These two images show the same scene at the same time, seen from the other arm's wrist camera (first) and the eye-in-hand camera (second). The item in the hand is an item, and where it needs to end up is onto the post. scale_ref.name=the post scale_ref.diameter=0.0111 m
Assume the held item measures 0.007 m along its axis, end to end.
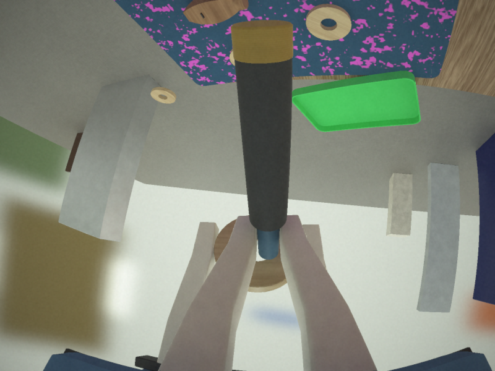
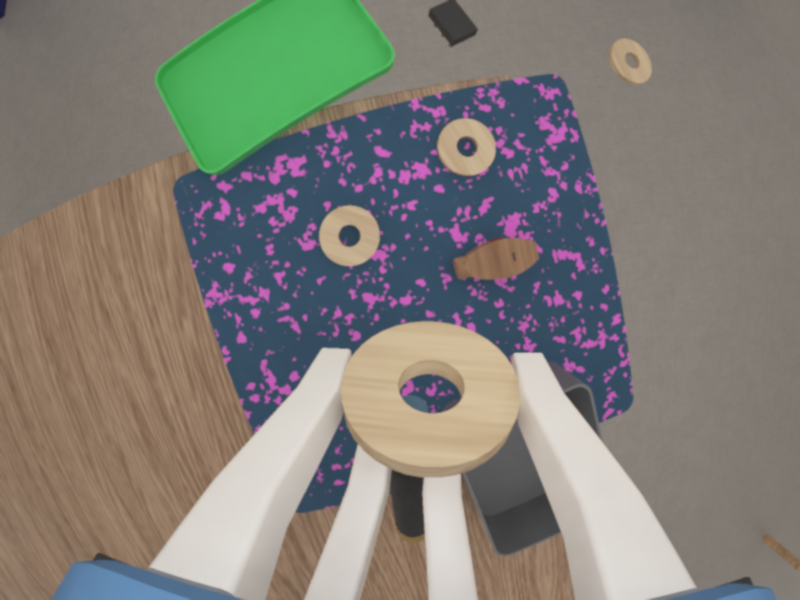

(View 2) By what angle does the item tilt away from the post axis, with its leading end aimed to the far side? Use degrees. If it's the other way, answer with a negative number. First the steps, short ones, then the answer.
If it were straight, the item would be seen about 35° from end-on
It's seen about 35° from end-on
Its back end leans 35 - 35 = 0°
Final answer: 0
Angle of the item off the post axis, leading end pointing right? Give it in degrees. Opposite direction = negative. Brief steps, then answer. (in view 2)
Leading end at (429, 399)
10 mm back along its center line: (432, 378)
If it were straight, that would be at (430, 378)
The difference has a component of 1.8 px right
At about 3.7 px/mm, that's 1.8 / 3.7 = 0.5 mm
Its back end leans asin(0.5 / 10) = 3° that way, so its leading end points left
Final answer: -3
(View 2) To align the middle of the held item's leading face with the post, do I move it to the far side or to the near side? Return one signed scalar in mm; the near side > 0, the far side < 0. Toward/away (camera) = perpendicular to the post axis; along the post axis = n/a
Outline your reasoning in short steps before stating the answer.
View 2: leading end at (429, 399), post at (408, 410)
View 1: leading end at (258, 247), post at (268, 251)
Let g be the gap along the axis, d the offset away from view 2's camera, and s the offset to the right in view 2
s ≈ 6.1 mm
In view 2 it looks 3.1 mm out along the axis: 0.55 g + 0.84 d - 0.04 s = 3.1
In view 1 it looks -2.3 mm out along the axis: 0.55 g - 0.83 d - 0.08 s = -2.3
Solving: g = 1.4 mm, d = 3.1 mm
Final answer: 3.1
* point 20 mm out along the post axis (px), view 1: (268, 268)
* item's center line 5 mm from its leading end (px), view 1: (258, 252)
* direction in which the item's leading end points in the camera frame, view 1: [-0.02, -0.74, -0.67]
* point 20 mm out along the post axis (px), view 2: (407, 367)
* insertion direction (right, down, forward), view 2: [0.04, 0.74, 0.67]
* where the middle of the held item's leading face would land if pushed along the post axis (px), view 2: (429, 401)
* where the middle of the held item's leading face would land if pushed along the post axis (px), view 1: (258, 245)
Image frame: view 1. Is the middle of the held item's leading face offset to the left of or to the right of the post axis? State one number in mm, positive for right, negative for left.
-5.6
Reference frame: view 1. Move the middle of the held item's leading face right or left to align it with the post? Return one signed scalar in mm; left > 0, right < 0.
-5.6
